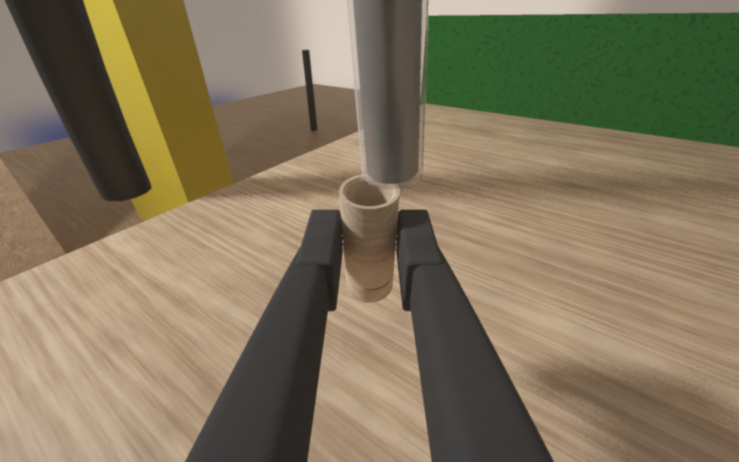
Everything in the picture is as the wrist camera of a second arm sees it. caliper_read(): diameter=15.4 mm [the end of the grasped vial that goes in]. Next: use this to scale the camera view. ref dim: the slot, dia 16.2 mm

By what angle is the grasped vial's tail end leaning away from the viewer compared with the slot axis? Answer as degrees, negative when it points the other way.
5

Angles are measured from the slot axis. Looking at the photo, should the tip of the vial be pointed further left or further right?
It should be pointed further left.

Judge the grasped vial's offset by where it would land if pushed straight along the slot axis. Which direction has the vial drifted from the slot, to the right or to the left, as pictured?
It has drifted to the right.

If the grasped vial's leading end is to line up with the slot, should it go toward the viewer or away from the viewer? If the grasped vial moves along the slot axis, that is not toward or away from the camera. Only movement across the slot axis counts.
Away

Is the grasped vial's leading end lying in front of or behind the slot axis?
In front

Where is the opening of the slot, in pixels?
[369, 190]

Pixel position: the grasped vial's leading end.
[392, 176]

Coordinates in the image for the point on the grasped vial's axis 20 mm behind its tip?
[390, 93]

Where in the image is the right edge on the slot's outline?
[393, 190]

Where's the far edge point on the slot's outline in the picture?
[370, 177]

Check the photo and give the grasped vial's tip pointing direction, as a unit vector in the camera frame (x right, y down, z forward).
[0.07, 0.81, 0.59]

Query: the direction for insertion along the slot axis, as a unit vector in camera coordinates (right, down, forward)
[0.00, 0.75, 0.66]

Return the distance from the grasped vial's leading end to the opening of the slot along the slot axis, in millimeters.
18.9

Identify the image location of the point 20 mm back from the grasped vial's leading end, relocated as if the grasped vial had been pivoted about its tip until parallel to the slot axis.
[397, 95]
